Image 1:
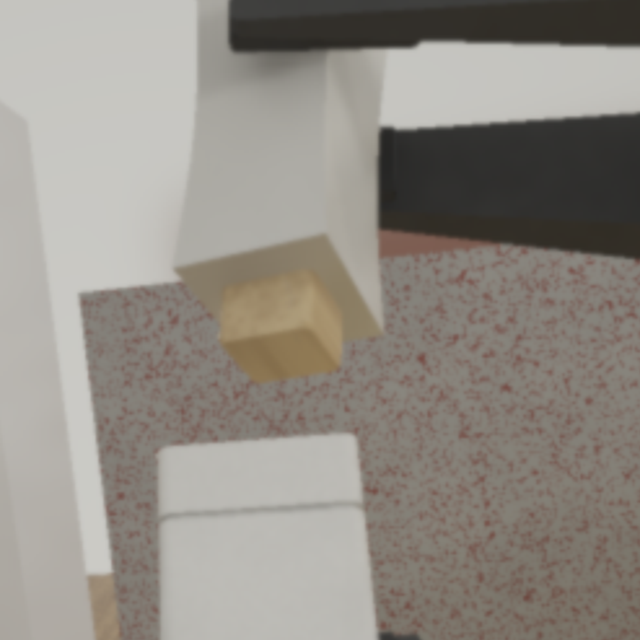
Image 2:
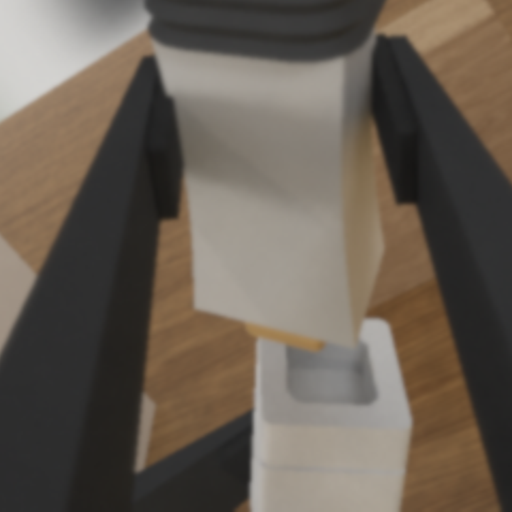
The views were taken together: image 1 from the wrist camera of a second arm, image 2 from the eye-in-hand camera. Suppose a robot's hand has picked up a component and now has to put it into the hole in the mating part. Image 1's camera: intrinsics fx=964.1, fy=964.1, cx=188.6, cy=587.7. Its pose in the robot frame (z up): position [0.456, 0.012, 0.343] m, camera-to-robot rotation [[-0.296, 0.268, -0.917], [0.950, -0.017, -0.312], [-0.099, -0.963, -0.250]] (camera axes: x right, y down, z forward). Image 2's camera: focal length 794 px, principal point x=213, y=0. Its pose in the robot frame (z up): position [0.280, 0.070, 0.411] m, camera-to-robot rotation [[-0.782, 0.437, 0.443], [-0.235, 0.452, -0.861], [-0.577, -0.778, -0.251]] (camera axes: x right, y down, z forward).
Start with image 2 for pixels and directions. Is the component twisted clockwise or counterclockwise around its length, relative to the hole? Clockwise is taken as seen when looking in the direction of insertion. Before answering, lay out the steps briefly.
Across its tip, its midline runs from x=259, y=305 to x=331, y=322
Matched to the hole, that would run from x=257, y=315 to x=332, y=311
So it's rolled about 21° clockwise
Final answer: Clockwise

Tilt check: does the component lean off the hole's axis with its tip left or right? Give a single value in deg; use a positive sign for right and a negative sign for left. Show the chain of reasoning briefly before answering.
Tip at x=294, y=313
30 mm back along its center line: x=280, y=147
If it were straight, that would be at x=306, y=133
The difference has a component of 23.6 px left
At about 7.66 px/mm, that's 23.6 / 7.66 = 3.1 mm
Its back end leans asin(3.1 / 30) = 6° that way, so its tip points right
Final answer: 6

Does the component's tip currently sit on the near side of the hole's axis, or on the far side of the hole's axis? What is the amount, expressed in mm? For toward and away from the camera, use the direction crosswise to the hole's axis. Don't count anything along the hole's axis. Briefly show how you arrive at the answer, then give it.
Image 2: tip at x=294, y=313, hole at x=329, y=367
Image 1: tip at x=280, y=357, hole at x=258, y=486
Let g be the gap along the axis, d the offset away from image 2's camera, and s the offset to the right in image 2
s ≈ -5.8 mm
In image 2 it looks 6.4 mm out along the axis: 0.71 g + 0.7 d + 0.02 s = 6.4
In image 1 it looks 3.6 mm across the axis (right is positive): -0.99 d + 0.14 s = 3.6
Solving: g = 13.6 mm, d = -4.5 mm
Final answer: 4.5 mm to the near side

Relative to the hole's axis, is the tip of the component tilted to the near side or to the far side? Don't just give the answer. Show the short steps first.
If it were straight, the component would be seen about 48° from end-on
It's seen about 42° from end-on
Its back end leans 48 - 42 = 6° to the near side, so its tip points to the far side
Final answer: Far side

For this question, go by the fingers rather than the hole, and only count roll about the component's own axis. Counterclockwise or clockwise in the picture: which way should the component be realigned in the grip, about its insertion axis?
counterclockwise

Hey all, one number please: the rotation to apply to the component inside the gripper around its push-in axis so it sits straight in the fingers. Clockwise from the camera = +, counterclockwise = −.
-21°
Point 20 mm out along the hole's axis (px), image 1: x=249, y=345
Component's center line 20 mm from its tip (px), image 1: x=287, y=208
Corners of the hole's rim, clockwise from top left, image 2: x=284, y=334, x=365, y=337, x=379, y=404, x=289, y=400
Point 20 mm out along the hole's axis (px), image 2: x=338, y=262
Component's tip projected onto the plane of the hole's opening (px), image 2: x=290, y=384
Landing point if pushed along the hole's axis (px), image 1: x=288, y=458

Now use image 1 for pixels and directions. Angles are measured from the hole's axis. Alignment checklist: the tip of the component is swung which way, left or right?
left
